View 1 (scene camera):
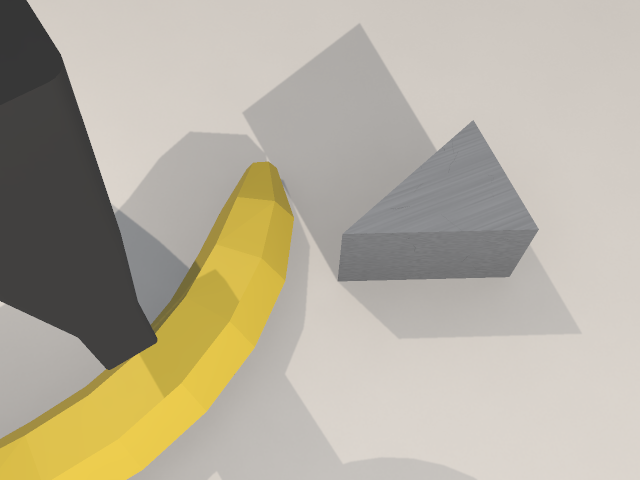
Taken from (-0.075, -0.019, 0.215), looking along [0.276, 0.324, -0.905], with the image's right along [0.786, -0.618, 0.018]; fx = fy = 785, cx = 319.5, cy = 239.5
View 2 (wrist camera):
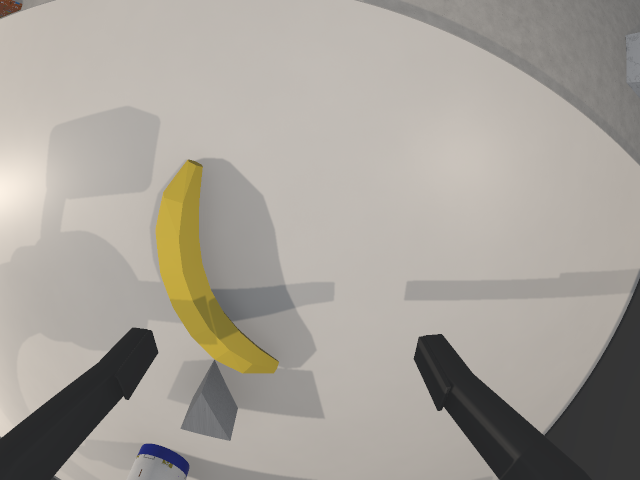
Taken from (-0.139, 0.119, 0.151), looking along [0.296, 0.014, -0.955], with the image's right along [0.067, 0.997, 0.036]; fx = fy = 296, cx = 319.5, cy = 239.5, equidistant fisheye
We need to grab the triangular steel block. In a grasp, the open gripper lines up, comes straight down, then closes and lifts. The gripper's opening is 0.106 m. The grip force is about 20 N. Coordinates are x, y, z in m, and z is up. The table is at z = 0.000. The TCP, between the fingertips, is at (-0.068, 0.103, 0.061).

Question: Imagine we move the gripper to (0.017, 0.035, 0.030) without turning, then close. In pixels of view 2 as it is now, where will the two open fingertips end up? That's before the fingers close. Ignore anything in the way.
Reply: (136, 406) and (281, 426)

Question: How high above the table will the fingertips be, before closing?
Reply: 0.030 m

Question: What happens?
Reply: It's held firmly, and lifts cleanly.

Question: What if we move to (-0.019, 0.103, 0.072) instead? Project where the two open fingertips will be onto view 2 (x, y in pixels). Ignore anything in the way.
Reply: (184, 434) and (409, 438)

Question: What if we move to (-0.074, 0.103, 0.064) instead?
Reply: (148, 332) and (419, 338)

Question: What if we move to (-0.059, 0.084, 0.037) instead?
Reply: (150, 327) and (360, 336)

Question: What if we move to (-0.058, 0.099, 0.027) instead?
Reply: (183, 318) and (387, 322)

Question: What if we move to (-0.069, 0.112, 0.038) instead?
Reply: (193, 311) and (420, 312)

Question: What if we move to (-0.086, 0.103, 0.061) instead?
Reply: (142, 302) and (420, 308)

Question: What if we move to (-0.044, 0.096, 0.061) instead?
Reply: (161, 382) and (395, 390)
